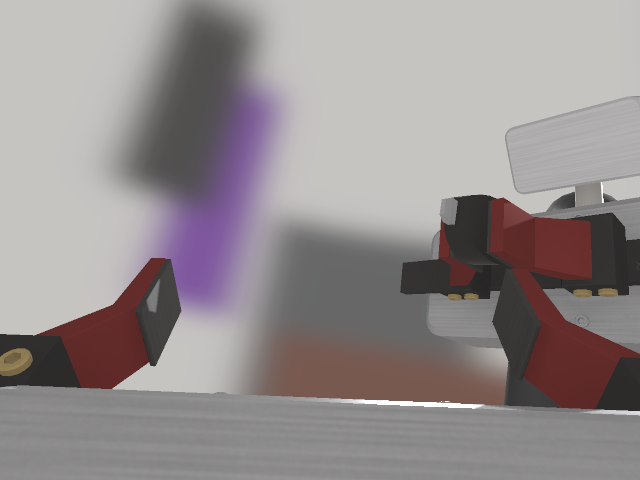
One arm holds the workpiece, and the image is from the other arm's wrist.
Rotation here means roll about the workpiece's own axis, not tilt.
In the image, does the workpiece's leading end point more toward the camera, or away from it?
Toward

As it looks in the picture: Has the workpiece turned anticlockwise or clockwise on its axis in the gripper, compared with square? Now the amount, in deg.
Clockwise, 5°
